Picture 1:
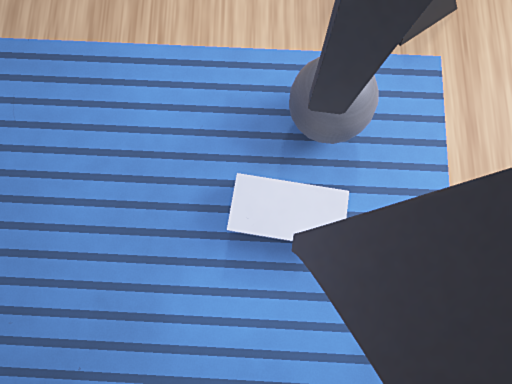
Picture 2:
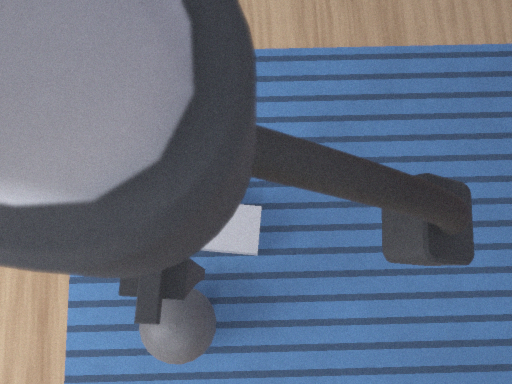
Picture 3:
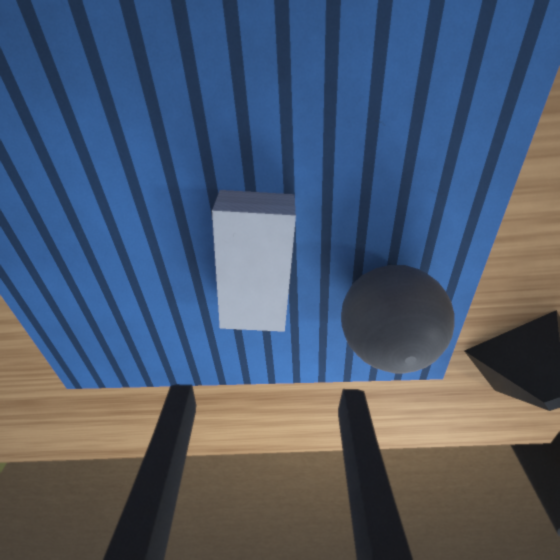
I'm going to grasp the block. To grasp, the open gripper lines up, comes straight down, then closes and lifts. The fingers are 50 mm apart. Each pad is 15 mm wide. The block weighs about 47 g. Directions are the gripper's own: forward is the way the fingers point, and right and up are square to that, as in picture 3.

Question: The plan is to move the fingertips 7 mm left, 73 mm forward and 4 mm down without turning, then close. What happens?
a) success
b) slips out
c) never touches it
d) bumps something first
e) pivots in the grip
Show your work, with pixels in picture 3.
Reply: Open fingertips: (211, 276) and (307, 279)
Their height above the table: 10 mm
Way in: clear.
The fingers overlap it by 12 mm from their tips.
Width at the pads: 34 mm
Once gripped, the pads press on it head-on.
Weight: about 47 g
Center of mass: (254, 265), 8 mm horizontally from the middle of where it's gripped
The pads can hold that.
Answer: a

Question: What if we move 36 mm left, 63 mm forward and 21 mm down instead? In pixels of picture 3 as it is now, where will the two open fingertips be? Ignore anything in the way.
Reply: (155, 312) and (251, 315)

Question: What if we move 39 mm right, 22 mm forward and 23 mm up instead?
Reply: (309, 305) and (449, 309)

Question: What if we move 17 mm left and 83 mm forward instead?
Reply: (195, 259) and (289, 262)

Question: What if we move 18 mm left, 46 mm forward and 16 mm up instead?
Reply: (169, 276) and (288, 280)
